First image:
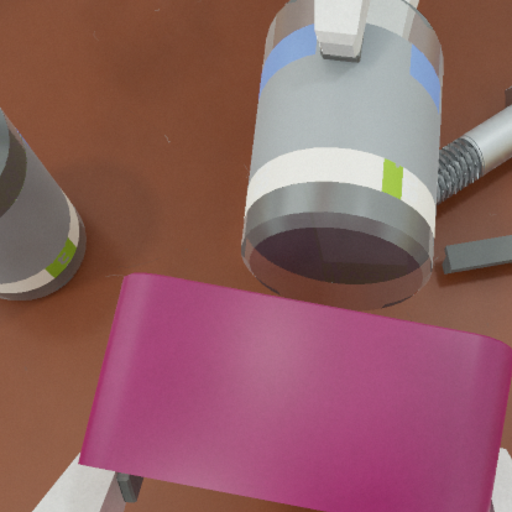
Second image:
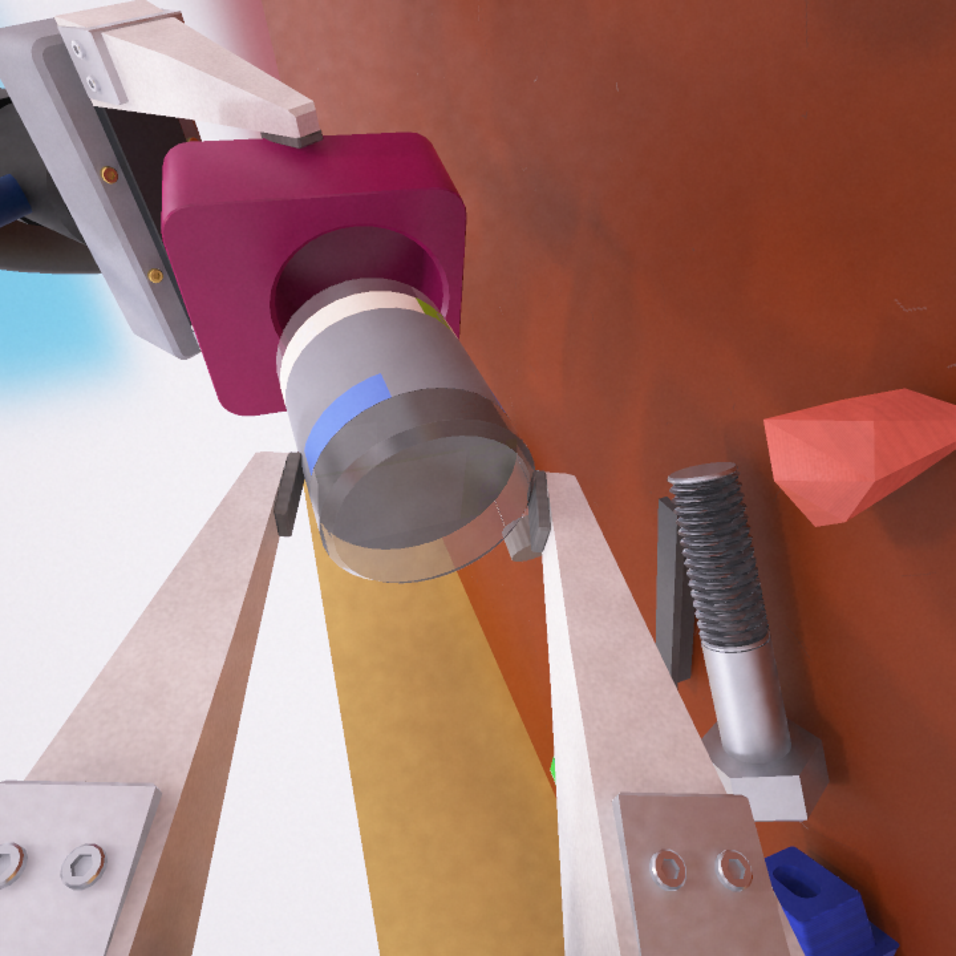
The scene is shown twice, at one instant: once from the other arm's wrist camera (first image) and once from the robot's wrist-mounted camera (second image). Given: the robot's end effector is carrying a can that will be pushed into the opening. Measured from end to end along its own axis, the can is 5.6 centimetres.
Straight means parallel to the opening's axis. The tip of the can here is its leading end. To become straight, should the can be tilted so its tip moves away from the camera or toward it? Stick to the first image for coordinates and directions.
It should be tilted so its tip moves away from the camera.
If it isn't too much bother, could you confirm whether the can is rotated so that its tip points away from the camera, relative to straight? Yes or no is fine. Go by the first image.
No
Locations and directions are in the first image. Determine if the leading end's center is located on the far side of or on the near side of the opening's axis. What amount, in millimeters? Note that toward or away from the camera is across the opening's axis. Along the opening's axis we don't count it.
Near side, 3 mm
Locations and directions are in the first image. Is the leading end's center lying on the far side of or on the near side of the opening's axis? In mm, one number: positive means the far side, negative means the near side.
-3
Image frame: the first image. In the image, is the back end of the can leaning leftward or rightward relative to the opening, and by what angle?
Leftward, 6°
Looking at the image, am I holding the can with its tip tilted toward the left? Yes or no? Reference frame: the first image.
No
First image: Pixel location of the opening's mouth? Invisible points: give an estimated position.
(325, 370)
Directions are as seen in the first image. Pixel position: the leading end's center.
(336, 275)
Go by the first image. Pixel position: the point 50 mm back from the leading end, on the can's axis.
(353, 82)
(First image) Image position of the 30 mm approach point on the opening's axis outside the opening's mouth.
(350, 245)
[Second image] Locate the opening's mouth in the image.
(363, 307)
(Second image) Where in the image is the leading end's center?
(365, 355)
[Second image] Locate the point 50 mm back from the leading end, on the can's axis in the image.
(426, 494)
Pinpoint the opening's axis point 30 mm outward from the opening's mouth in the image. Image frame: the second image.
(385, 382)
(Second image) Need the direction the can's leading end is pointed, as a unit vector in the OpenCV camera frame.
[-0.36, -0.67, 0.65]
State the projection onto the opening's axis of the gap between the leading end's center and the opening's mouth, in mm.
21 mm
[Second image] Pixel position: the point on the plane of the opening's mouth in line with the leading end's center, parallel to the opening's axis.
(351, 304)
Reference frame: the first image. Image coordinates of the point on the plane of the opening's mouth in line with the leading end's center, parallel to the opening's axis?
(318, 365)
